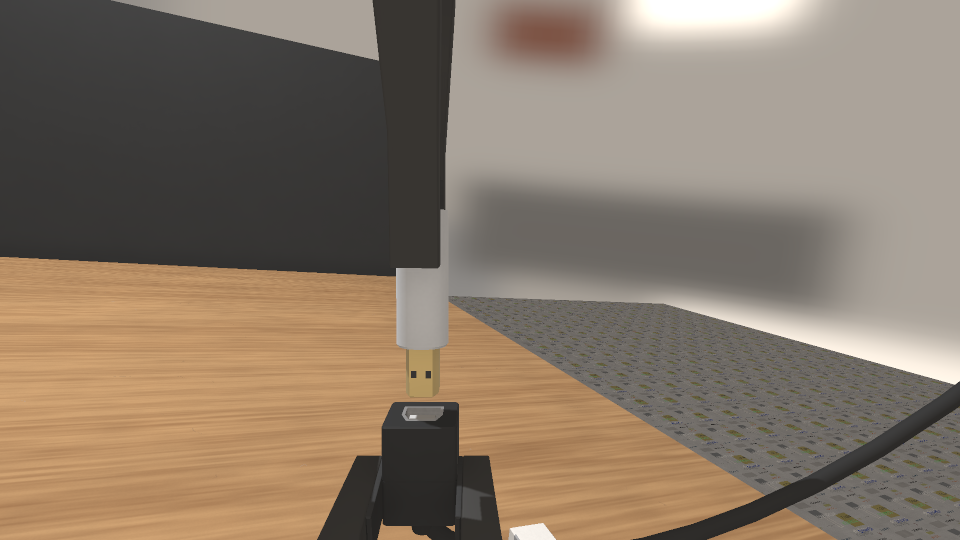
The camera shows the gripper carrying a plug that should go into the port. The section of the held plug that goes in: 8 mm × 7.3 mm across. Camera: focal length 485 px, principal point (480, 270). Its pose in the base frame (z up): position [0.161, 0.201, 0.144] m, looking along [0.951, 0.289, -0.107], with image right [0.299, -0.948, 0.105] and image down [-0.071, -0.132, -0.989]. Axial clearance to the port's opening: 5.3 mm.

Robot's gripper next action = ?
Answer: It's lined up and straight, so guide it straight in.

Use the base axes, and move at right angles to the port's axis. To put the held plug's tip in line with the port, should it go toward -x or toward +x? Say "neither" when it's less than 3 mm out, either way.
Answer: neither

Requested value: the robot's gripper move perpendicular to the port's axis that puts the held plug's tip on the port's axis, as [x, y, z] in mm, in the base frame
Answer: [0.0, 0.0, 0.0]

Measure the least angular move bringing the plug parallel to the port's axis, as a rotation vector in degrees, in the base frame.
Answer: [0, 0, 0]
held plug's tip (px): (422, 392)
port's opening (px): (422, 413)
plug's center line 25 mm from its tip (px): (422, 292)
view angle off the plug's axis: 70.9 deg
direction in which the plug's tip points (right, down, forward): [-0.01, 1.00, 0.09]
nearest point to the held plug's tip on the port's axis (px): (422, 392)
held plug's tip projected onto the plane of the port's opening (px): (422, 413)
